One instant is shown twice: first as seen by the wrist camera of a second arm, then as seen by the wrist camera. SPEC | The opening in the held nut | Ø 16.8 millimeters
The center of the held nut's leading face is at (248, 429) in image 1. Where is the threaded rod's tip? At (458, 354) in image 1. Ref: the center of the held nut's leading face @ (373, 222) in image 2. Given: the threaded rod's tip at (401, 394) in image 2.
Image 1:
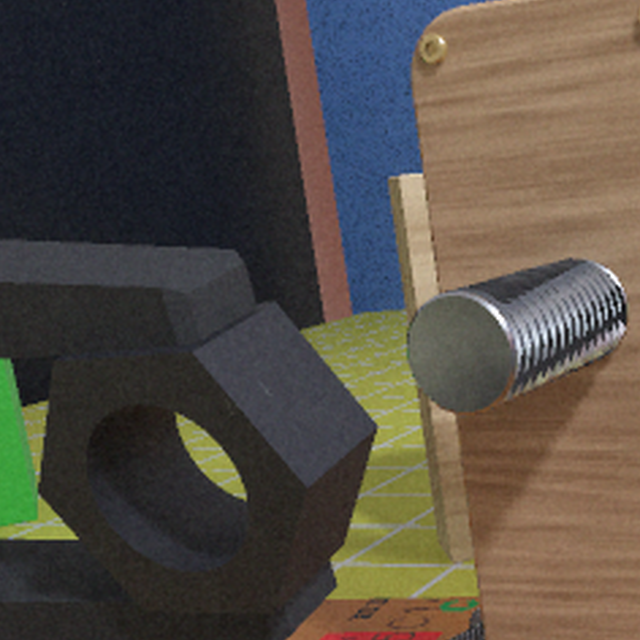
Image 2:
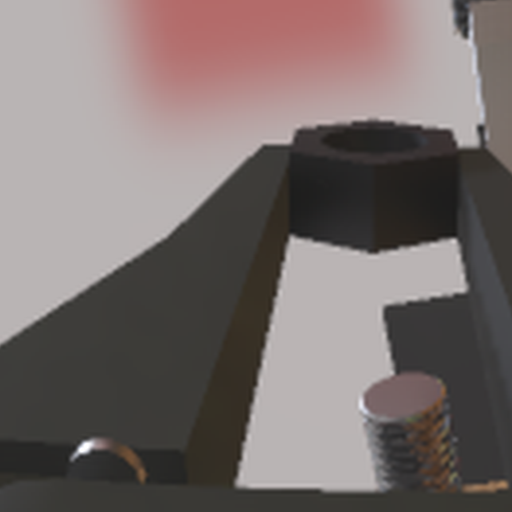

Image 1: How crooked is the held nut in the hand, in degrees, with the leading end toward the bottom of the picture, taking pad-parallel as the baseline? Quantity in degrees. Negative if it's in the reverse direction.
0
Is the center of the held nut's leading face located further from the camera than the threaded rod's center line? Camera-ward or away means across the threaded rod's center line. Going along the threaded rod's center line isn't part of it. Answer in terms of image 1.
yes
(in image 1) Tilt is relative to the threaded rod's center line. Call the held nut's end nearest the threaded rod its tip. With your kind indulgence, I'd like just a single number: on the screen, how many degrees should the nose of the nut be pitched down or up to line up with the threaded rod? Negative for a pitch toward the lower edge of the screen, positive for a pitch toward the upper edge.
-11°
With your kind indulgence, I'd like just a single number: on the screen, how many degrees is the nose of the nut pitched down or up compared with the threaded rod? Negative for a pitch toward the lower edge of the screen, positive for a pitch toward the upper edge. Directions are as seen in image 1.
+11°
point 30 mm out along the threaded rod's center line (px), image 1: (313, 406)
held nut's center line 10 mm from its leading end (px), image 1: (189, 473)
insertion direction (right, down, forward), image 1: [0.38, -0.26, 0.89]
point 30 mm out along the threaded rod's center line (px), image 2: (372, 242)
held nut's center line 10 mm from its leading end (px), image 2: (374, 162)
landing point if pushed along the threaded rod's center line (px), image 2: (409, 406)
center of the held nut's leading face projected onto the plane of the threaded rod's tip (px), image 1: (429, 364)
